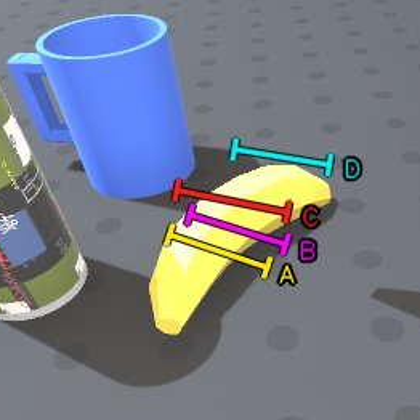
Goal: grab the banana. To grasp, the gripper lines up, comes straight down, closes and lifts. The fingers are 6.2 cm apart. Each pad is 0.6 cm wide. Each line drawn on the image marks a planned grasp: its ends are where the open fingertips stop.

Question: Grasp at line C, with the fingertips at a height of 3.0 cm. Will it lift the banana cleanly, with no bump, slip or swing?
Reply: No.
